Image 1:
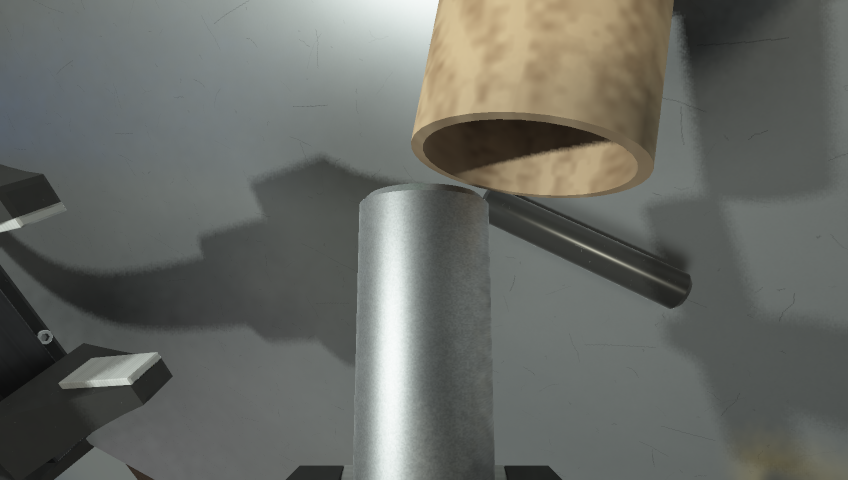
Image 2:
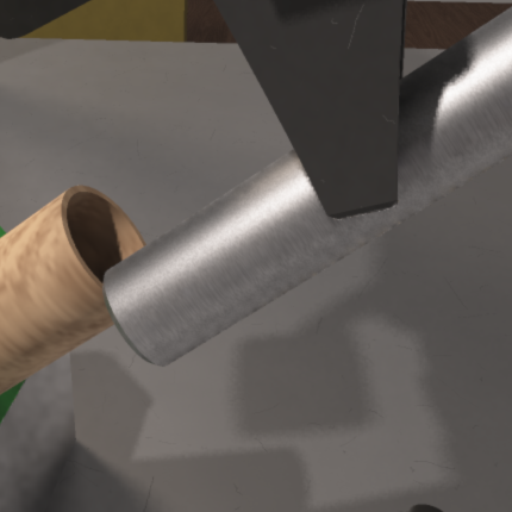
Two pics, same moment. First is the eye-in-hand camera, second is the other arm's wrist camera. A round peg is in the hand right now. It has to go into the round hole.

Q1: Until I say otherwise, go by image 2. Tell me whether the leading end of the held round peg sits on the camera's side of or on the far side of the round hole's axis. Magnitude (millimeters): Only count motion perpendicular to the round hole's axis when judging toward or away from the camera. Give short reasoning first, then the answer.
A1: Image 2: tip at (132, 320), round hole at (111, 244)
Image 1: tip at (423, 199), round hole at (523, 165)
Let g be the gap along the axis, d the offset away from image 2's camera, and s the offset downward in image 2
s ≈ 15.0 mm
In image 2 it looks -4.7 mm out along the axis: 0.88 g + 0.47 d - 0.02 s = -4.7
In image 1 it looks -15.2 mm across the axis (right is positive): 1.0 d - 0.05 s = -15.2
Solving: g = 2.7 mm, d = -14.4 mm
Answer: 14.4 mm to the camera's side
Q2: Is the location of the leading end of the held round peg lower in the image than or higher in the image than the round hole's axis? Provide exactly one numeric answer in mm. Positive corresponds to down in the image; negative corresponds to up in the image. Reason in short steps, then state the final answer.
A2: Tip at (132, 320), round hole at (111, 244)
Gap along the axis ≈ 2.8 mm
Pushed straight in, it lands at (121, 327)
Its miss has a component of 75.1 px down in the image
Scale that way ≈ 5.01 px/mm
Offset = 75.1 / 5.01 = 15.0 mm
Answer: +15.0
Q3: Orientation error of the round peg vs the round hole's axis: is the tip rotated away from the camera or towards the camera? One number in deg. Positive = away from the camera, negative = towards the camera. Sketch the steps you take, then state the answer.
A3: If it were straight, the round peg would be seen about 60° from end-on
It's seen about 71° from end-on
Its rear end leans 71 - 60 = 11° away from the camera, so its tip points towards the camera
Answer: -11
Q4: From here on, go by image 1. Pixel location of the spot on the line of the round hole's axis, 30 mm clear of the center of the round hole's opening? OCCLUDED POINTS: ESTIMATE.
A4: (484, 409)
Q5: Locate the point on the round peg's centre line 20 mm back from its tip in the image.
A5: (423, 321)
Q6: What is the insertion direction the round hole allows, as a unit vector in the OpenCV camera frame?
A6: [0.18, -0.98, 0.12]
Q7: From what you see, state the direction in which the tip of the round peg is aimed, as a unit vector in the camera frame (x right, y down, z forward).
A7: [0.00, -0.99, 0.15]
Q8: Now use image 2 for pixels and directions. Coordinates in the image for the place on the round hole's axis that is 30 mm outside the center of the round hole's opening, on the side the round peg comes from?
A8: (225, 168)
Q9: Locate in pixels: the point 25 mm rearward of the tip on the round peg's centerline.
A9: (241, 251)
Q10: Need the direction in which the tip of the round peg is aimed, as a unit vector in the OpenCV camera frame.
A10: [-0.82, 0.53, 0.21]
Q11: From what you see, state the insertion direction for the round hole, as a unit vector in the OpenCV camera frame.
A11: [-0.78, 0.50, 0.39]
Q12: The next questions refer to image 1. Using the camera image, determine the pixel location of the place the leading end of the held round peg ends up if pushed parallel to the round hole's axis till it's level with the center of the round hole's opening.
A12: (427, 183)
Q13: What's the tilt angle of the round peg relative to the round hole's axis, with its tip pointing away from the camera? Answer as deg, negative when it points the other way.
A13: +1
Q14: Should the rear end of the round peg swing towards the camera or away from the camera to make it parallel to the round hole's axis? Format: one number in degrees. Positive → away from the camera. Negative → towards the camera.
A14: +1
